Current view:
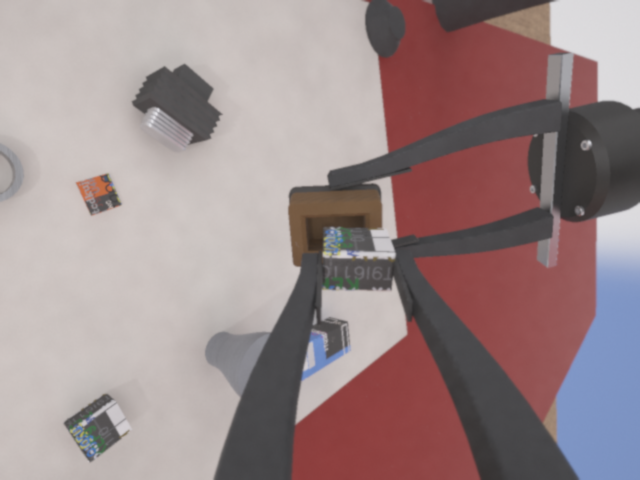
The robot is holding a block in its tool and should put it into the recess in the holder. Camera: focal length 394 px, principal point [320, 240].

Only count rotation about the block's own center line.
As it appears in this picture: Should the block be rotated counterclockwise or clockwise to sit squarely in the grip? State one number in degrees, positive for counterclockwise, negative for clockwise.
3
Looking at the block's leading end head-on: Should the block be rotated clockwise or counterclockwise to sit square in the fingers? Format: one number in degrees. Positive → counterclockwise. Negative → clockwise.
-3
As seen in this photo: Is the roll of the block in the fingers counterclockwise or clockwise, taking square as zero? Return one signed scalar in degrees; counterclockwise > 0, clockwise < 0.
-3
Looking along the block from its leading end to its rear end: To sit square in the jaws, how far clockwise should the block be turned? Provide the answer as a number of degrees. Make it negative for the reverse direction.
3
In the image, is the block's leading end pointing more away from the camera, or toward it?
Away
